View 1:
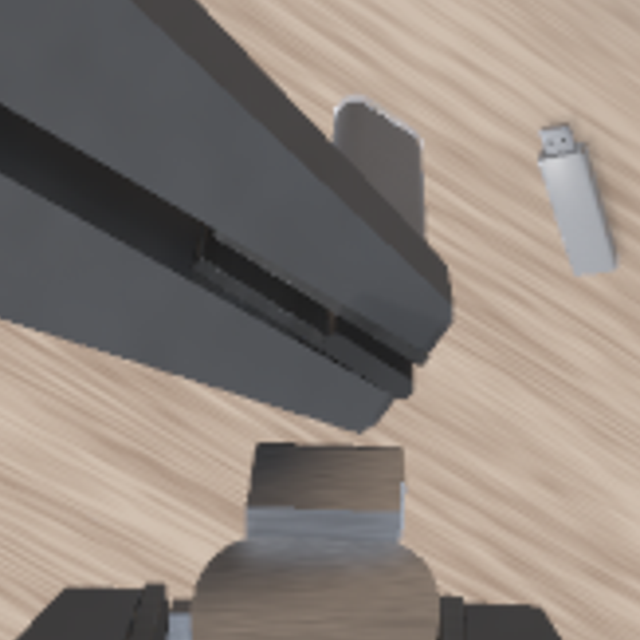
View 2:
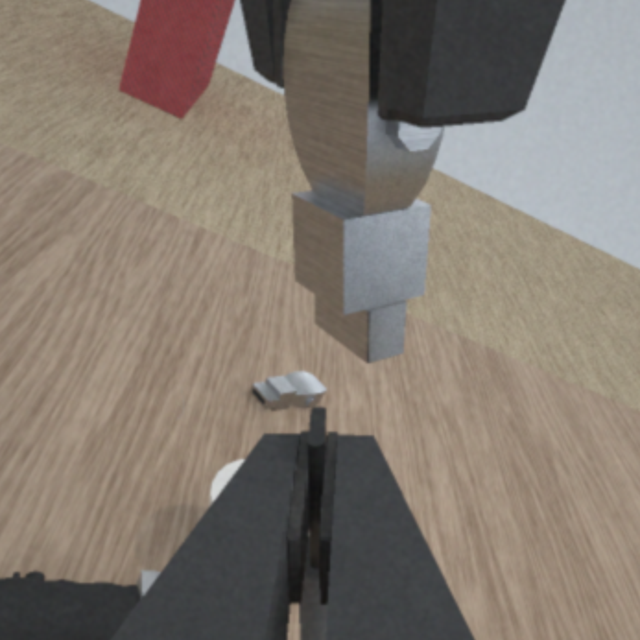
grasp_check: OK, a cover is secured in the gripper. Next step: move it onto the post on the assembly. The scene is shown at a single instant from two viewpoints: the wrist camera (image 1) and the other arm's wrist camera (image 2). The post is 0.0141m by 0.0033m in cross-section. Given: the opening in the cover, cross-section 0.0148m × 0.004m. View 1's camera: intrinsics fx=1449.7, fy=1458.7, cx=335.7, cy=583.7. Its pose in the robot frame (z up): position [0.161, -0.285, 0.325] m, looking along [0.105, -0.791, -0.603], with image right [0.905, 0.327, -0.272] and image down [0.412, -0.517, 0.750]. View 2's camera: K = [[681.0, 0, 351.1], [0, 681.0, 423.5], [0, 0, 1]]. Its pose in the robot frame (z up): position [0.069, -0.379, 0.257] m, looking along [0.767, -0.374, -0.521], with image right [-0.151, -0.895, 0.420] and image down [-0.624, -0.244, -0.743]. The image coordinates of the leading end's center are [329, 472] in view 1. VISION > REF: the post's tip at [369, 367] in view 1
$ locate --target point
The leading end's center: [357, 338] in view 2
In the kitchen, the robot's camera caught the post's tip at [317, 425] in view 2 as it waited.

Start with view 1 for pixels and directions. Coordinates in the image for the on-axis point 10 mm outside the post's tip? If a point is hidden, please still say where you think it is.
[368, 397]
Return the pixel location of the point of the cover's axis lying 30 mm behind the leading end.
[319, 597]
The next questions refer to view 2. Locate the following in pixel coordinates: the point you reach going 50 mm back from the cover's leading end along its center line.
[362, 17]
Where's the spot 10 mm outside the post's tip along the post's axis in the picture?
[316, 381]
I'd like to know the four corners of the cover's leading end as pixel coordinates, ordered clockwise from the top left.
[313, 324], [349, 315], [405, 354], [367, 365]
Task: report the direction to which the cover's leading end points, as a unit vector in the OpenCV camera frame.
[-0.01, 0.83, 0.55]
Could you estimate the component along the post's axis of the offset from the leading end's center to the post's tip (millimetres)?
19.5 mm
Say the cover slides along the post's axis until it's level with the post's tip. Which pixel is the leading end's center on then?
[355, 427]
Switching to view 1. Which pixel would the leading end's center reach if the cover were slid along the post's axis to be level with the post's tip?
[334, 407]
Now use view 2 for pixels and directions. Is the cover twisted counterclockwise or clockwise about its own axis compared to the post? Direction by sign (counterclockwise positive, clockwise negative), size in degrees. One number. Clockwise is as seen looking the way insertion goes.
32
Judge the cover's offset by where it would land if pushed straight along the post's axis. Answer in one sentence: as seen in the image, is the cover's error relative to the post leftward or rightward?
Its error is rightward.
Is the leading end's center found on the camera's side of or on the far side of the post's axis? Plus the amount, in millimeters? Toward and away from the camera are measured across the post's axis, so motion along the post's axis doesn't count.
camera's side, 0.8 mm
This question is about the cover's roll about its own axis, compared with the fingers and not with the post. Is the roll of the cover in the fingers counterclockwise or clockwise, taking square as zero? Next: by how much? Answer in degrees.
0 degrees
